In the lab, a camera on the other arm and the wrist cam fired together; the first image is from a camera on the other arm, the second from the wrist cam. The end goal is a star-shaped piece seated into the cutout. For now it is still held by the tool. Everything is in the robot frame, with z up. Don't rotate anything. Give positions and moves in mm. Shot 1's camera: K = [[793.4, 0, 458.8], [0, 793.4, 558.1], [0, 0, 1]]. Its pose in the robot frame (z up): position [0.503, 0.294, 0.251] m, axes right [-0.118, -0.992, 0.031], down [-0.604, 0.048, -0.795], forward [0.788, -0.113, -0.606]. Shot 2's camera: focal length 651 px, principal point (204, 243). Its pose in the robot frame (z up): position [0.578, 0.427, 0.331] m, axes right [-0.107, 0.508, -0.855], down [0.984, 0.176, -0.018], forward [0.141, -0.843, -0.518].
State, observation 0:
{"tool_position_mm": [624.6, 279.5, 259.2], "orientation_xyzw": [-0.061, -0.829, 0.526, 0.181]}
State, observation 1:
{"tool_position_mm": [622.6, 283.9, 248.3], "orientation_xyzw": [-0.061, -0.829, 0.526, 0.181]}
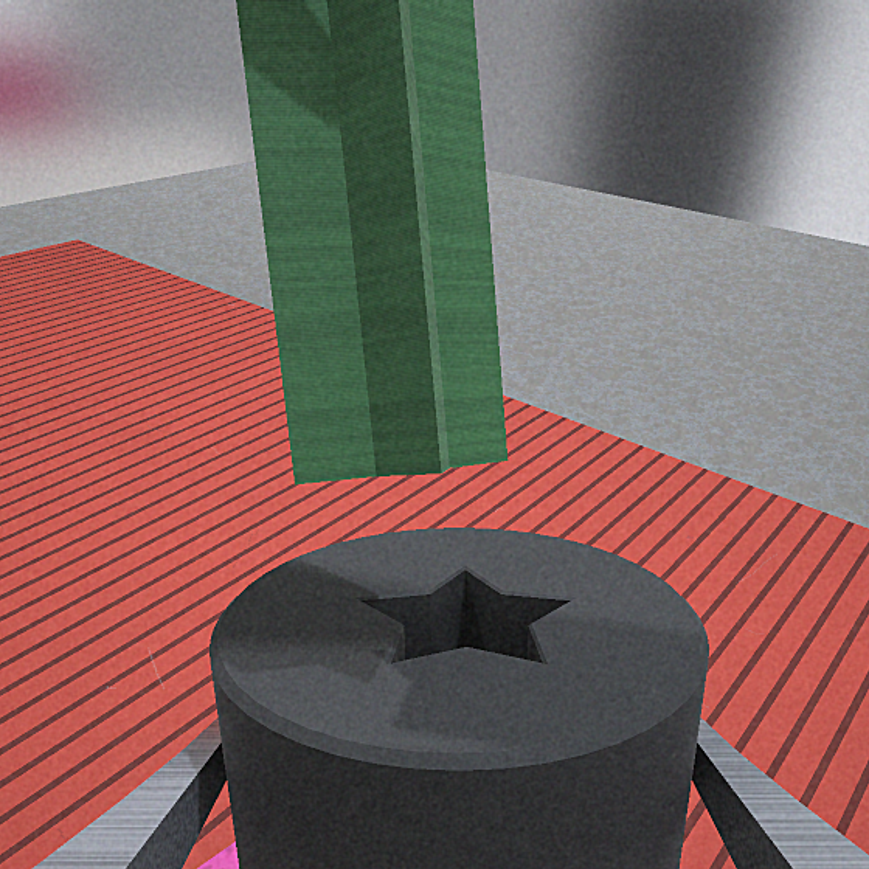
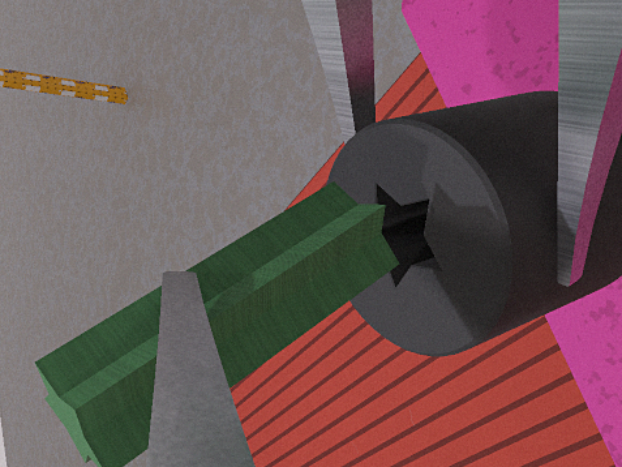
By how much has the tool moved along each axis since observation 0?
[-2.0, 4.4, -10.9]
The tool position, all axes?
[622.6, 283.9, 248.3]
